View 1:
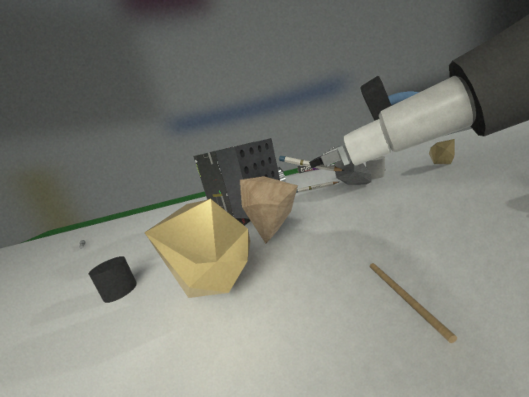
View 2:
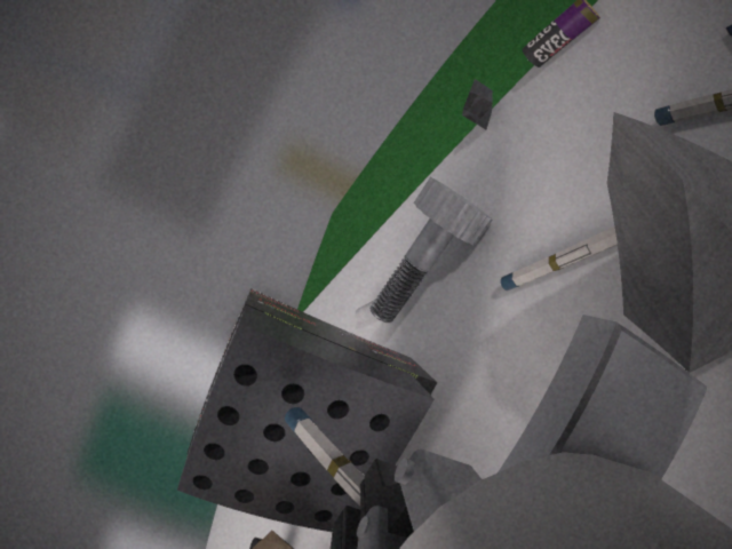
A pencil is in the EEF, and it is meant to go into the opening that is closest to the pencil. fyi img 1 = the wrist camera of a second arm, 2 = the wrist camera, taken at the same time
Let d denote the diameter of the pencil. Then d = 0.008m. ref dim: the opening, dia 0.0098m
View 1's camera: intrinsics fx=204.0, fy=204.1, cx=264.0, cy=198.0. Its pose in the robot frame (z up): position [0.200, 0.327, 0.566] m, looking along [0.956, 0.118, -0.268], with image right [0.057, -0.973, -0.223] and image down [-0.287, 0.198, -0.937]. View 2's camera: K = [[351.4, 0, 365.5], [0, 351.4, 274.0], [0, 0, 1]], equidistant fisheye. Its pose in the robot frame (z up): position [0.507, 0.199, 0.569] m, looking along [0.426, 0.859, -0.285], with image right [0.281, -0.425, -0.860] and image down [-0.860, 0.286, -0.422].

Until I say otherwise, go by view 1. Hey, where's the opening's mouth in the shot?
[269, 160]
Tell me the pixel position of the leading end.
[279, 158]
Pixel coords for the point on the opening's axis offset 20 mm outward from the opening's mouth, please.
[281, 158]
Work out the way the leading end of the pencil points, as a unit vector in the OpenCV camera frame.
[-0.91, -0.24, 0.33]
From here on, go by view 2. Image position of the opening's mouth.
[293, 393]
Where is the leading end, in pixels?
[293, 414]
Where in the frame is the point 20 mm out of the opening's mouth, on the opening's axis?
[296, 418]
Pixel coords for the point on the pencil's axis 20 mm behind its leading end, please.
[319, 444]
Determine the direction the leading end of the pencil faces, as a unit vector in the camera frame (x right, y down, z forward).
[-0.57, -0.18, 0.80]
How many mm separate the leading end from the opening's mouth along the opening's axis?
17 mm
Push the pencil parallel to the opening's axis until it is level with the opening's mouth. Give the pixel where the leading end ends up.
[290, 394]
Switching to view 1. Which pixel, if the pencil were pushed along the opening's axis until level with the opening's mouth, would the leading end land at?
[269, 159]
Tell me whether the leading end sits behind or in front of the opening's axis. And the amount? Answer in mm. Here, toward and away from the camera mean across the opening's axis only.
1 mm in front
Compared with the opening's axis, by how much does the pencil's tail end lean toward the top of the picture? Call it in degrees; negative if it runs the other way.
-19
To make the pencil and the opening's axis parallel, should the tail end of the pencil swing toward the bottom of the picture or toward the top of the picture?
Up
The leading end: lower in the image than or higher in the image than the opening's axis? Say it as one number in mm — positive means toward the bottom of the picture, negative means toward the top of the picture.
-1
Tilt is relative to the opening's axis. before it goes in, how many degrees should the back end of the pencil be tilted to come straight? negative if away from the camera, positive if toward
+8°
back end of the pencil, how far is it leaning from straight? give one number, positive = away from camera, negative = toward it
+8°
